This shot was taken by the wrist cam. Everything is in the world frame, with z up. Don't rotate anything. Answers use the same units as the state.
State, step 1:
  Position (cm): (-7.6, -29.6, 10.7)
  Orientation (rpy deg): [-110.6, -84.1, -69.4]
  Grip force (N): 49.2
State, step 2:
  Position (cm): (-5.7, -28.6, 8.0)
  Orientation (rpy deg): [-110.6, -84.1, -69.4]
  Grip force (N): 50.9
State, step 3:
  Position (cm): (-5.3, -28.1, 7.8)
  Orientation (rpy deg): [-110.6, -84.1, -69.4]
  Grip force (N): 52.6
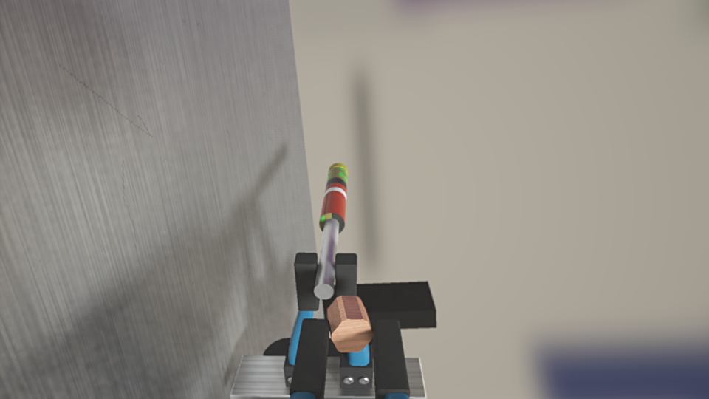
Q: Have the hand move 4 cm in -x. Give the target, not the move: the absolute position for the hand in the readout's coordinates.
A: (-9.3, -28.1, 7.8)
